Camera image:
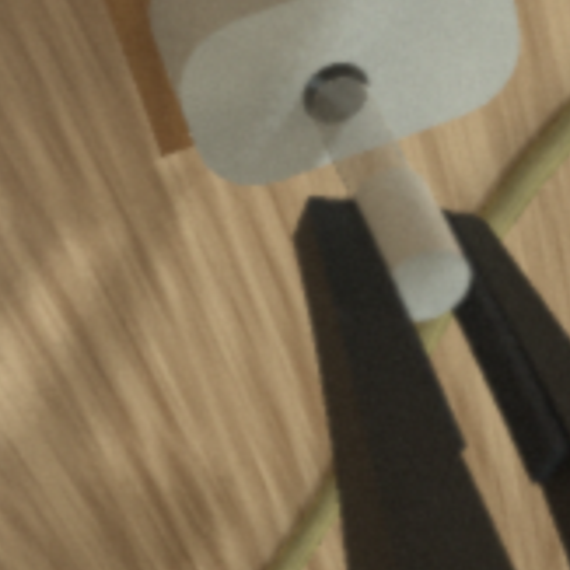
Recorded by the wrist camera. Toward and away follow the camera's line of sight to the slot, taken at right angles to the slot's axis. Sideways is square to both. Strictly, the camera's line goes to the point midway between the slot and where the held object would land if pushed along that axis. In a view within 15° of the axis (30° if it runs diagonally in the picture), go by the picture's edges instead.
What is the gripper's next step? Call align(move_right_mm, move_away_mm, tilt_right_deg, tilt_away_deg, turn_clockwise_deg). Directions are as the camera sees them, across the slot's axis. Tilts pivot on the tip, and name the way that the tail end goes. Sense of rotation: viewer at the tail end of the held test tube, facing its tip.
align(0.1, 0.3, 1, 1, 0)
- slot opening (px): [336, 93]
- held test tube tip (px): [340, 102]
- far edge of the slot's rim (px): [349, 118]
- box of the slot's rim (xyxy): [302, 62, 369, 123]
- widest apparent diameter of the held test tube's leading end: 57 px
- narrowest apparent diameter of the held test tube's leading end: 46 px
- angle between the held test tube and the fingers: 2°
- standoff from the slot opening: 2 mm
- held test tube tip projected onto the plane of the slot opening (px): [334, 91]
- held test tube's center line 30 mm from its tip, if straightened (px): [419, 255]
